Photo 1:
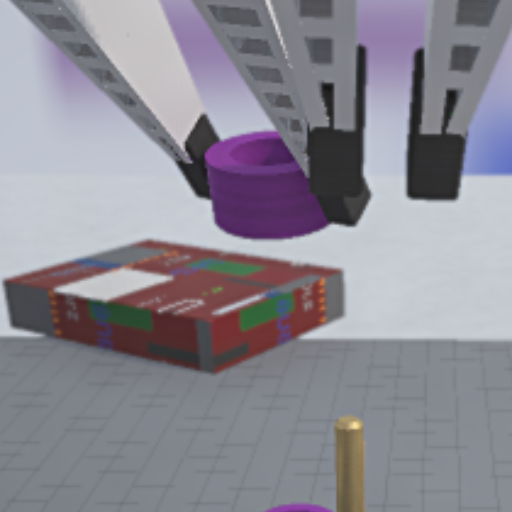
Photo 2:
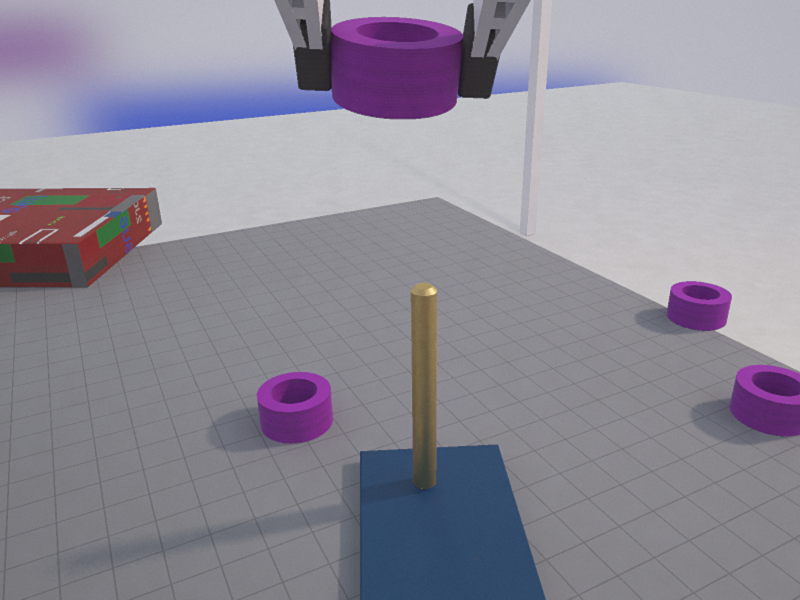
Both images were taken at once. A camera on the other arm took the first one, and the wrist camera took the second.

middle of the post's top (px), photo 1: x=348, y=419
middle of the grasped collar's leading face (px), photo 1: x=276, y=215
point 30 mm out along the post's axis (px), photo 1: x=345, y=292
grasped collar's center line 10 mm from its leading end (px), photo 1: x=271, y=166
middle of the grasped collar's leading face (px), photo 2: x=394, y=98
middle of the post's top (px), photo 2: x=423, y=286
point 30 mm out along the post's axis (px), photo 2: x=423, y=170
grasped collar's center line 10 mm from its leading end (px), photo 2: x=396, y=47
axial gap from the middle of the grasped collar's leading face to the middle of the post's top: 48.9 mm
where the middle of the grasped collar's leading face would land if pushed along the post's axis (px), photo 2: x=399, y=313
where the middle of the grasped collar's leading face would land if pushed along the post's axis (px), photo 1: x=288, y=437
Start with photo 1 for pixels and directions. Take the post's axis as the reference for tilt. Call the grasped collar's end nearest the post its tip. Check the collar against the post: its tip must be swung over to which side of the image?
Left
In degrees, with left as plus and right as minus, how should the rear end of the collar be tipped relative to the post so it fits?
-2°
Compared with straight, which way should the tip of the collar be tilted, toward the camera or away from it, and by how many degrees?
Toward the camera, 10°
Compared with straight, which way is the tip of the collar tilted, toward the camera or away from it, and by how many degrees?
Away from the camera, 10°
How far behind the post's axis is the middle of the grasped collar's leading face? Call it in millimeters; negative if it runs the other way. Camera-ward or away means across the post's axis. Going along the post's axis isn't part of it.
-9.5
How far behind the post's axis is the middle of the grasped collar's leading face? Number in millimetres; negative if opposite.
-9.5
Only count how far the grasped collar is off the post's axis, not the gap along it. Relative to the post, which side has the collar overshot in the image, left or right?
Left
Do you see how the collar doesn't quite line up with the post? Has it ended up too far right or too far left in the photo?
It's ended up too far left.
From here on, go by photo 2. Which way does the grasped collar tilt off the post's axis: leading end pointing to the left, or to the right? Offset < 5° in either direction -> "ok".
ok
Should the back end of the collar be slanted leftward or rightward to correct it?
It should be slanted leftward.
